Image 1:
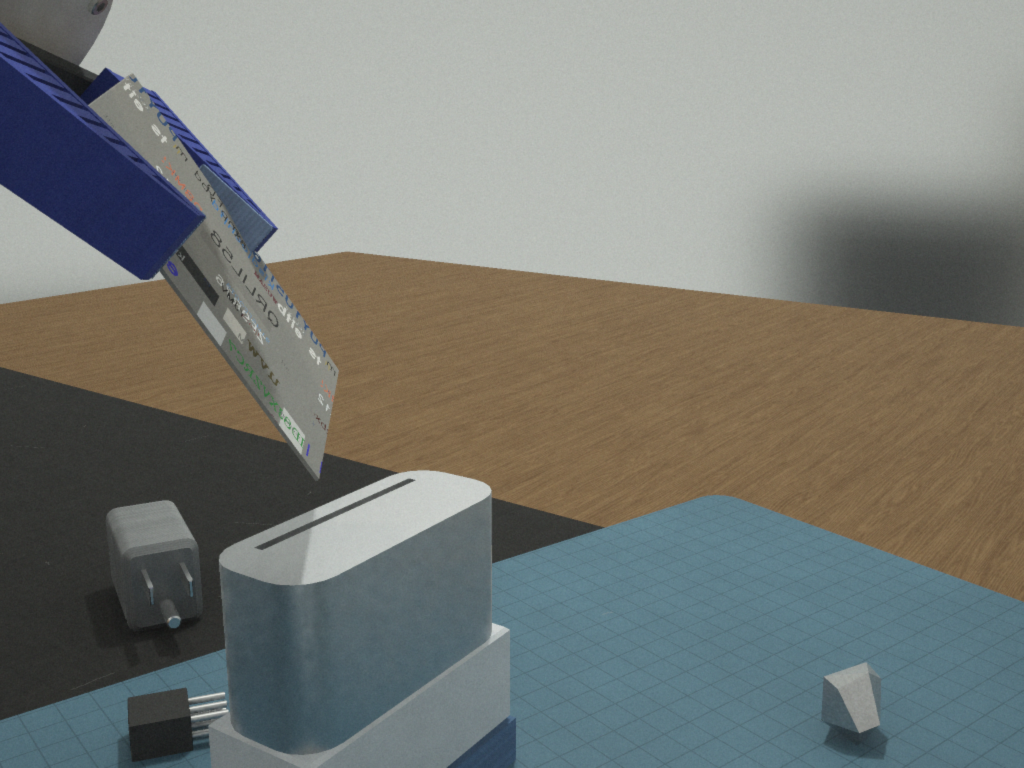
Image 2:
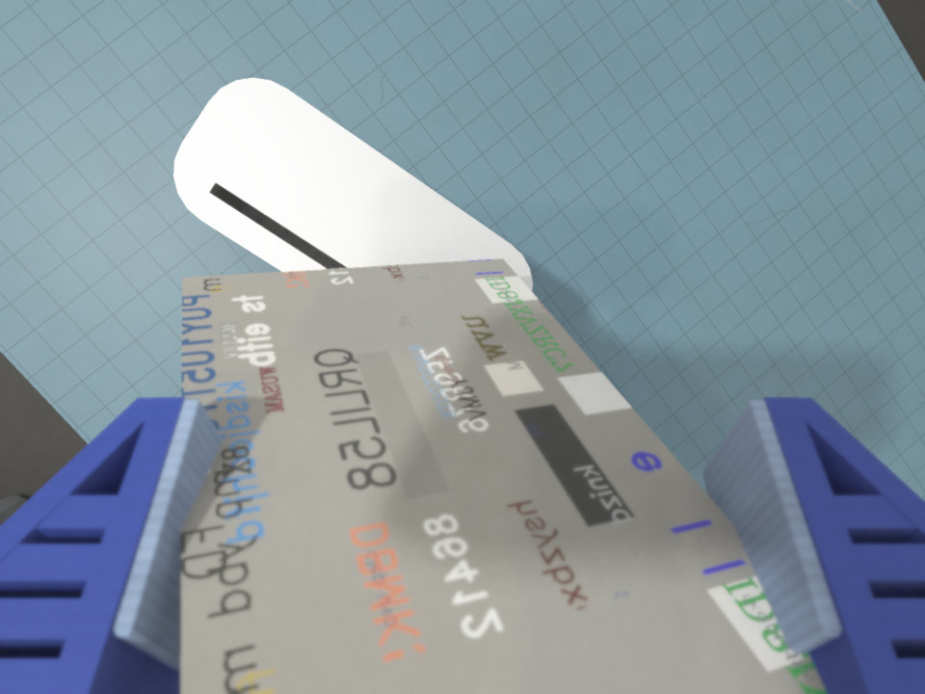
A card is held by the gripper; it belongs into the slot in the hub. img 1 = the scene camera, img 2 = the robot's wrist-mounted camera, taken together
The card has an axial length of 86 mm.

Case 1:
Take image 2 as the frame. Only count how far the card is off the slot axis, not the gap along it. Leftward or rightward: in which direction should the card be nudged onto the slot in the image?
Leftward

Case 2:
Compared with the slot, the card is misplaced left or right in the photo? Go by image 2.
Right

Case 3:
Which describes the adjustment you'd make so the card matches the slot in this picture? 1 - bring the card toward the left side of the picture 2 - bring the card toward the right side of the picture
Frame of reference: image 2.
1

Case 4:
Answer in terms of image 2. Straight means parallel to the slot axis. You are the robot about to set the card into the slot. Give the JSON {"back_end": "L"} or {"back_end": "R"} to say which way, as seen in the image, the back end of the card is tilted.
{"back_end": "R"}

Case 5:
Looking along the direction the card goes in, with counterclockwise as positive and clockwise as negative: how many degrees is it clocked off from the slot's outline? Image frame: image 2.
34°

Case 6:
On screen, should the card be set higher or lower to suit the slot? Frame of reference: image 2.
higher

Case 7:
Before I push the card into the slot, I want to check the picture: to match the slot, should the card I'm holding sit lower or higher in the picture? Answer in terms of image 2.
higher

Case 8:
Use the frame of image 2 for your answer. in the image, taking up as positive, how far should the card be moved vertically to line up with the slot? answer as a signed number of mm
+1.3 mm

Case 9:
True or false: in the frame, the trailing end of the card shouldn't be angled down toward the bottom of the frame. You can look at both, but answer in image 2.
True
